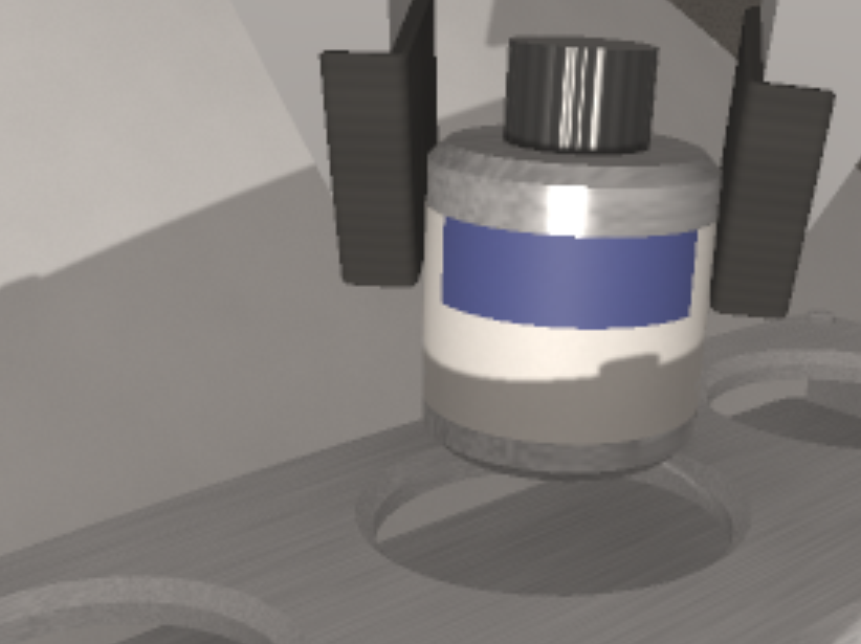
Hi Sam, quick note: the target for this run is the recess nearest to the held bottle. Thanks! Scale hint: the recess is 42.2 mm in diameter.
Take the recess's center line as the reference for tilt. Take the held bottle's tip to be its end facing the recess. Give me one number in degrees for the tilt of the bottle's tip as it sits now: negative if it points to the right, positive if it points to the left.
+2°
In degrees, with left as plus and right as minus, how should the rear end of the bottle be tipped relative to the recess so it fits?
+2°
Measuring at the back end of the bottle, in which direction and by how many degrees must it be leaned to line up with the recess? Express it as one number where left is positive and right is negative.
+2°
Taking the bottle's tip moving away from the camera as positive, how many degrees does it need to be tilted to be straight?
-2°
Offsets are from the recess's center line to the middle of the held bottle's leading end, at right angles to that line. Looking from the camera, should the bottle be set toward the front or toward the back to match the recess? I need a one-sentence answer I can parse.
It should be set toward the front.
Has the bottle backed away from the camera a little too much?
Yes
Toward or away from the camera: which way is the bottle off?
Away from the camera
